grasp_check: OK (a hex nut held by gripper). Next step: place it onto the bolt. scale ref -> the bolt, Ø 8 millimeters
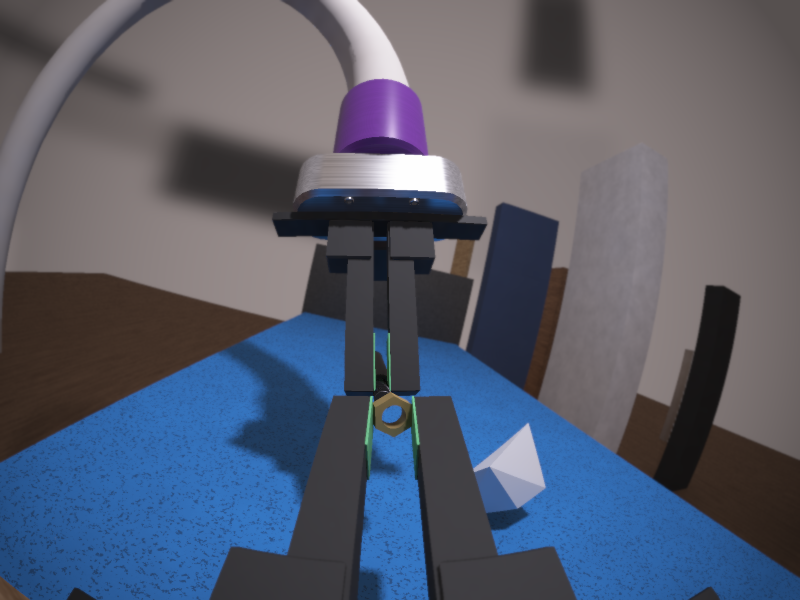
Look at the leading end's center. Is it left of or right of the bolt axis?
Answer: right

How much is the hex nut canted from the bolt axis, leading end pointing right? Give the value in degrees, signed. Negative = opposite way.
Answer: -7.1

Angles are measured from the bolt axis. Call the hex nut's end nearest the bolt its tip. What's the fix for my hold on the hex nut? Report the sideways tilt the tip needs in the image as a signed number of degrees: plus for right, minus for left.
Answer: 7.1°

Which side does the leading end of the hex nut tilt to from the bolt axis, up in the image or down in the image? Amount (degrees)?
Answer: 0.1 deg down
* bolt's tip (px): (383,400)
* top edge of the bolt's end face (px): (383,391)
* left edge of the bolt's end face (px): (374,400)
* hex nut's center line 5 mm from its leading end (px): (393,415)
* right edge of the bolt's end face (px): (393,400)
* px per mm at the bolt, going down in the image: 2.4
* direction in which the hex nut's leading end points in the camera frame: [-0.22, 0.05, 0.97]
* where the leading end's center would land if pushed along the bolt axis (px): (387,400)
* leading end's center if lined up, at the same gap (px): (385,411)
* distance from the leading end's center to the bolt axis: 1.6 mm
